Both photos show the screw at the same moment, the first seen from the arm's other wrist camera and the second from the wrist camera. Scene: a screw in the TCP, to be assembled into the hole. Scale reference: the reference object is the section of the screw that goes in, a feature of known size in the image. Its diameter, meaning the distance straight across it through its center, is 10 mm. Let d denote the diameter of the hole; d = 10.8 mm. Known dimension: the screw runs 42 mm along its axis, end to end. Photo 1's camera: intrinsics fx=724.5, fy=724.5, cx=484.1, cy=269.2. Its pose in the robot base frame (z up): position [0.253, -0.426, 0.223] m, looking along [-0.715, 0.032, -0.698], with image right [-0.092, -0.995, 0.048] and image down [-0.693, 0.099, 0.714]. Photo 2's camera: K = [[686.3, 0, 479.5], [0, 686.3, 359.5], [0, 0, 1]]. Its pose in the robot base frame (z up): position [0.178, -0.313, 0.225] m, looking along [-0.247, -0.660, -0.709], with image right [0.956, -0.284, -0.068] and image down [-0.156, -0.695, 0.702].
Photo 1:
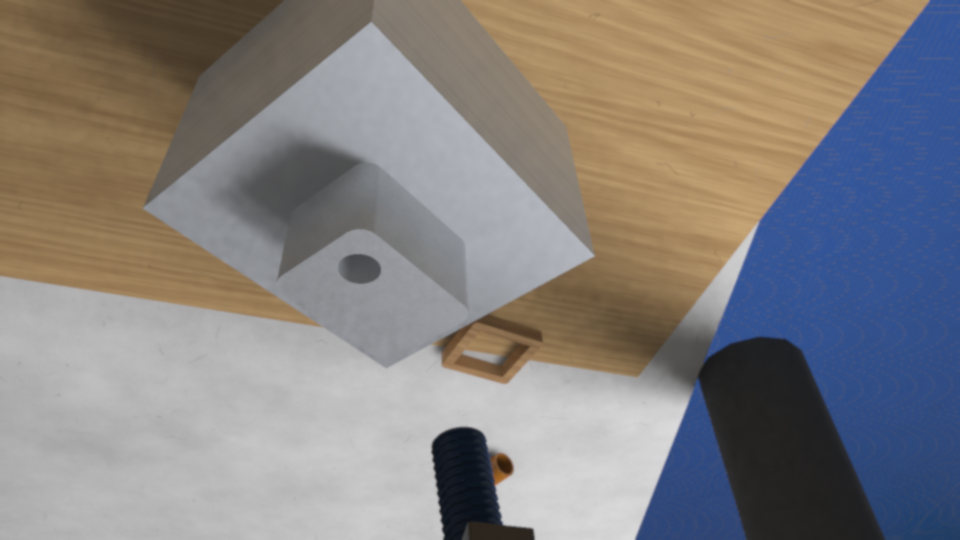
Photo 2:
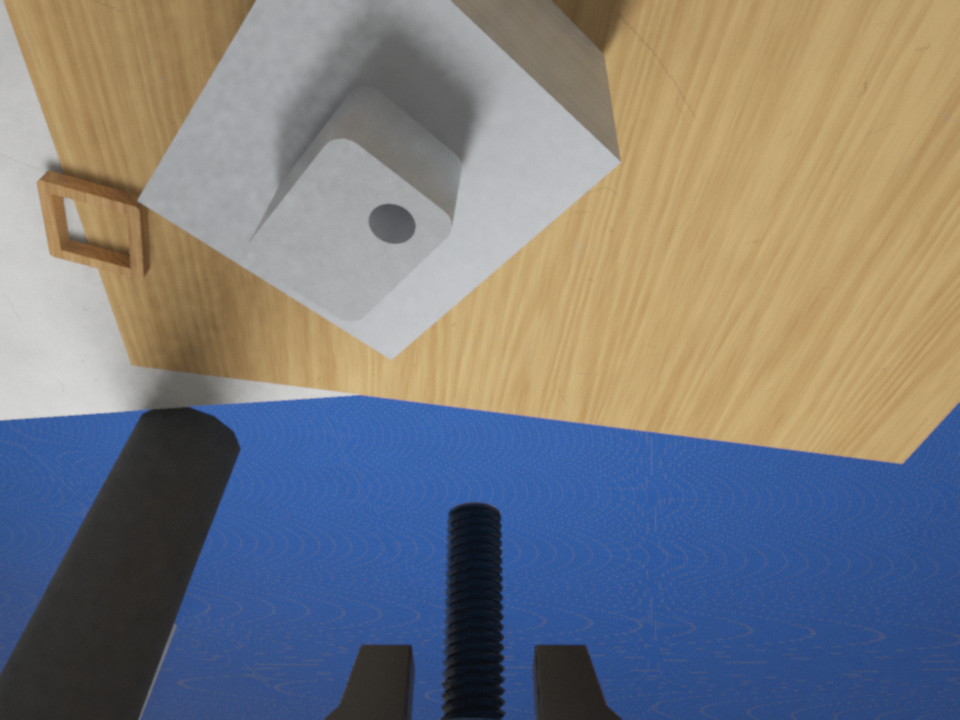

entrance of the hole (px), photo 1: (359, 269)
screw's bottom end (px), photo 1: (458, 442)
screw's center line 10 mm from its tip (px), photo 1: (467, 493)
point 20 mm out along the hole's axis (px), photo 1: (353, 330)
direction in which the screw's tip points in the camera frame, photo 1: [-0.17, -0.67, 0.72]
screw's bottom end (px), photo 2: (474, 513)
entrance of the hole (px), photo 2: (392, 224)
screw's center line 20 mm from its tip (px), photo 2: (473, 626)
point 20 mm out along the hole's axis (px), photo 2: (376, 278)
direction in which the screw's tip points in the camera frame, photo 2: [0.00, -0.78, 0.63]
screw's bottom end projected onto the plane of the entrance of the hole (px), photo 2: (493, 296)
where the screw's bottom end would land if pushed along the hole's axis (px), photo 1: (452, 209)
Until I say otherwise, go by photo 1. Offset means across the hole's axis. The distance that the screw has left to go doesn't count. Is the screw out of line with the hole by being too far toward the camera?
Yes
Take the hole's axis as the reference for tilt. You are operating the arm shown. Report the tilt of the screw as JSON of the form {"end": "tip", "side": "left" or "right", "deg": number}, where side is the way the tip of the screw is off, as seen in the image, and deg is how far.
{"end": "tip", "side": "left", "deg": 7}
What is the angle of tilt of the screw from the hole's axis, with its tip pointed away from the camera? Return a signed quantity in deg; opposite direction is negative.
3
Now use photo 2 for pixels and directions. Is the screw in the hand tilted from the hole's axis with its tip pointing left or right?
left
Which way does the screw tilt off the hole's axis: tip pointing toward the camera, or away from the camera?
toward
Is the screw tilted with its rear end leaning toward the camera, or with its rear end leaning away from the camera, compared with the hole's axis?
away
